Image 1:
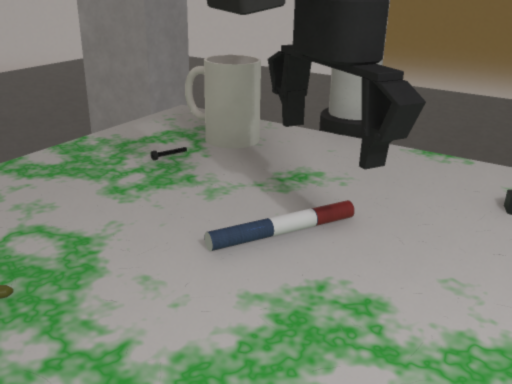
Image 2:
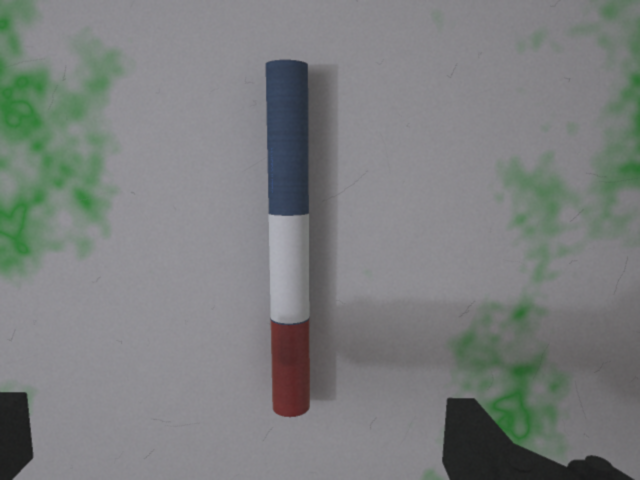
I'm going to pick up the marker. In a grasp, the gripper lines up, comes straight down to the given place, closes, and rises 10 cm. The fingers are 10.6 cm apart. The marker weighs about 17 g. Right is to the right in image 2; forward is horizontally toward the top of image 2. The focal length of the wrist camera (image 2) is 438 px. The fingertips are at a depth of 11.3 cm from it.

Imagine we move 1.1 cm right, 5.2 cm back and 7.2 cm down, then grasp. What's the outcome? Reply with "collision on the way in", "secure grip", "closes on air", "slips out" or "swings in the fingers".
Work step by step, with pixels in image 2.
Open fingertips: (174, 436) and (415, 439)
Their height above the table: 0.7 cm
Way in: clear.
Between the pads: nothing. They close 0.6 cm to the side of it.
Answer: closes on air
